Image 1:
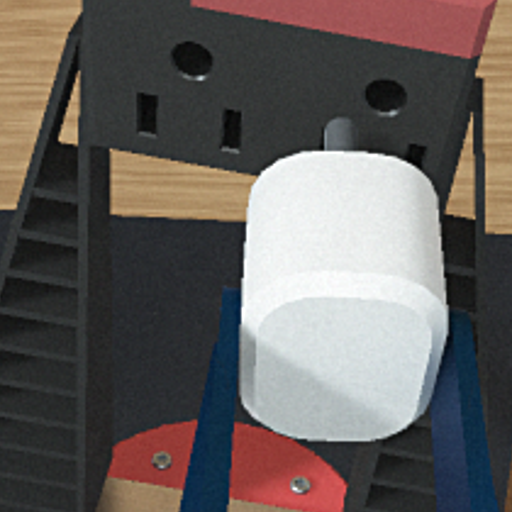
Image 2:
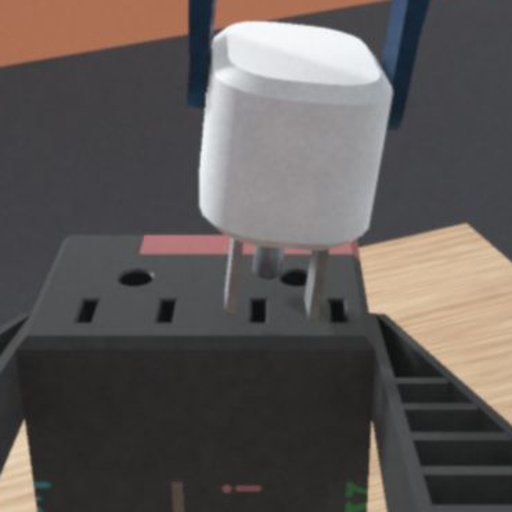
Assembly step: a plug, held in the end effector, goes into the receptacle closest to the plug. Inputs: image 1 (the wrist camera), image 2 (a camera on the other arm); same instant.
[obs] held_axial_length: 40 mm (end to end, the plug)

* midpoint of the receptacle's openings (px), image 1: [377, 130]
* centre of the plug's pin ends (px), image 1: [338, 160]
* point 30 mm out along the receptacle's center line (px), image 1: [356, 279]
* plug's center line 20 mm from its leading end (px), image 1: [339, 259]
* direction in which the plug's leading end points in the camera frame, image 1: [0.01, -0.79, 0.61]
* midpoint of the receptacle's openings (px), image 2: [297, 294]
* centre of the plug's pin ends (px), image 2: [268, 291]
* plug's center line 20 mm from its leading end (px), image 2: [283, 177]
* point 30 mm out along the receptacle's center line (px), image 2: [299, 122]
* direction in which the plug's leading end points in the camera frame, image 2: [-0.12, 0.90, 0.43]
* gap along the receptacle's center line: 3 mm
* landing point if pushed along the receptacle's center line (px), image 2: [268, 307]
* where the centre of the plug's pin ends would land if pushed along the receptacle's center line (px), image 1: [340, 147]
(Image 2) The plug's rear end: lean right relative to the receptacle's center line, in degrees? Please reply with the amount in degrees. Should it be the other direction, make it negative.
7
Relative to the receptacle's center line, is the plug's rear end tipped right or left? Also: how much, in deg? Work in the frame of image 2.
7° right
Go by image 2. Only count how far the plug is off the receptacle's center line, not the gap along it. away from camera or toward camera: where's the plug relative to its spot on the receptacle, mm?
toward camera, 4 mm
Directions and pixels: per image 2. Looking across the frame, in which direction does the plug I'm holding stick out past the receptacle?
To the left.
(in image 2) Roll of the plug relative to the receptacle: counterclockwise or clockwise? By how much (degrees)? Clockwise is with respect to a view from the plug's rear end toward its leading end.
4° counterclockwise
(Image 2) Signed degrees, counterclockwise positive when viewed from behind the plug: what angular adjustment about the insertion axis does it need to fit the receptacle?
-4
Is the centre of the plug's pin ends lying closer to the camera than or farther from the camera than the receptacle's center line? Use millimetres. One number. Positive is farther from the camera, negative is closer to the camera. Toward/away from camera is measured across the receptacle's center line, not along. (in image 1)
4
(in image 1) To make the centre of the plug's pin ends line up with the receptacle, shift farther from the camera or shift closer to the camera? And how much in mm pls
4 mm closer
